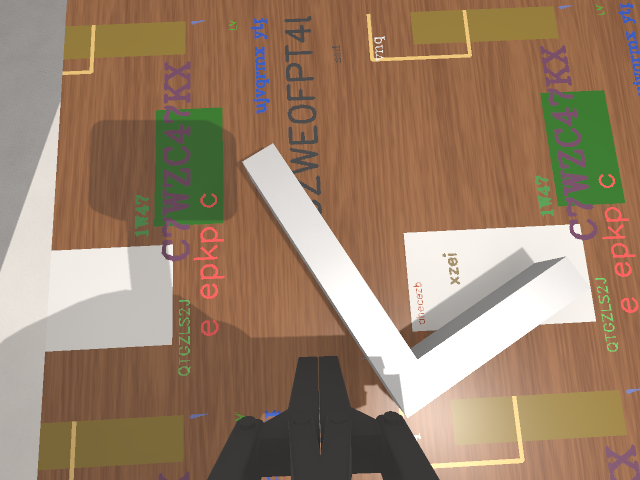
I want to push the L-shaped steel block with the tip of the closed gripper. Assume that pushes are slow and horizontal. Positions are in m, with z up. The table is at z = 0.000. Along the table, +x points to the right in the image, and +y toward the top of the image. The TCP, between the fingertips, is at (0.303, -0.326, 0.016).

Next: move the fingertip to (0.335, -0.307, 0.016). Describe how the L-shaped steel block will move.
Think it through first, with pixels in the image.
The push goes from (318, 370) to (397, 322).
In the image, it goes mostly right.
The center of mass is at (394, 292).
The push's line passes below the center of mass.
Pushing right, below the center of mass, turns it counterclockwise.
Answer: It slides, and turns counterclockwise by about 15° (seen from above).
